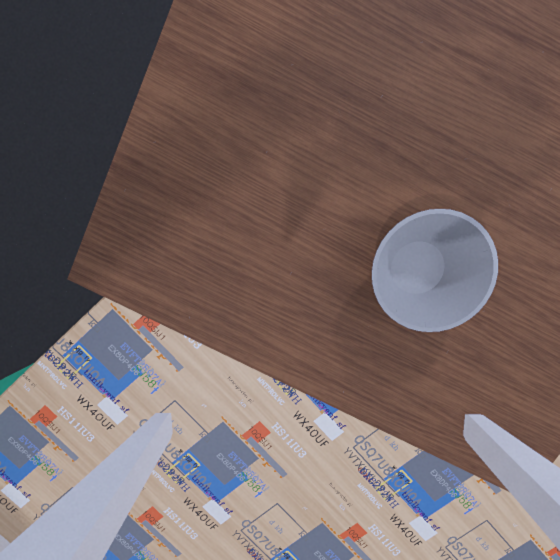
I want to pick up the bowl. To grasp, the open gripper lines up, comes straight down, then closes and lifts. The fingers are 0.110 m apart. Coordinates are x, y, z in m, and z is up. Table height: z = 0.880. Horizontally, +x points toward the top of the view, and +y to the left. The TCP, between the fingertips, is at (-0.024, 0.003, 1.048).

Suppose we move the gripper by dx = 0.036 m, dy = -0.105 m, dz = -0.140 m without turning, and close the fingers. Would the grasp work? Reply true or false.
true

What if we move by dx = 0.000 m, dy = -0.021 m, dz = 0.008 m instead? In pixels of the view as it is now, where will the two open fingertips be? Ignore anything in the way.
(222, 439) and (542, 441)

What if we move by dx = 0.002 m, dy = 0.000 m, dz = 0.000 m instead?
(171, 417) and (464, 419)
